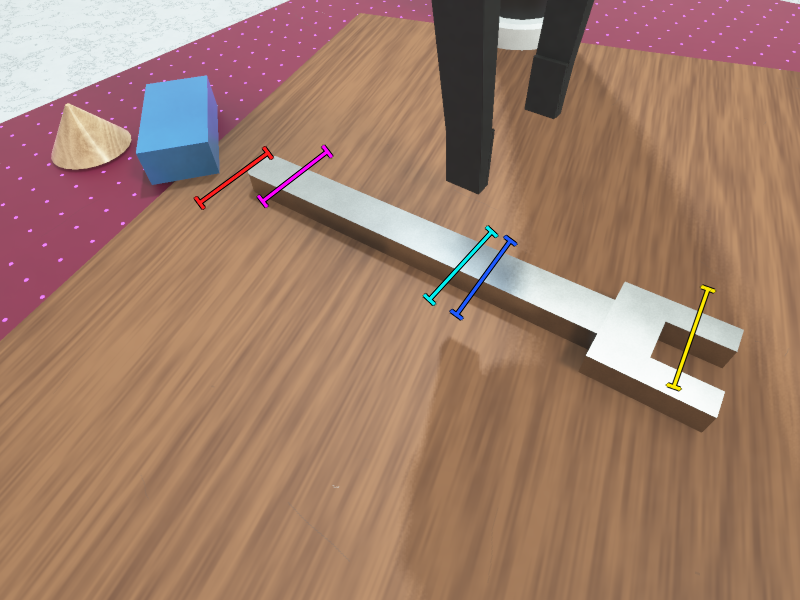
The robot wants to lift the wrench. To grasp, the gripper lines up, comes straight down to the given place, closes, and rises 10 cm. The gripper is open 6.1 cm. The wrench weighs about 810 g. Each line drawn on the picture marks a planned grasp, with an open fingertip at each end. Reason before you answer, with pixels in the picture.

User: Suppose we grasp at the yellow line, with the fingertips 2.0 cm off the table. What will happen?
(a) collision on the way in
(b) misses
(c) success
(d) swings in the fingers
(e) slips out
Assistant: Open fingertips: [673, 386] and [708, 289]
Way in: clear.
Between the pads: nothing. They close 0.6 cm short of it.
Answer: b
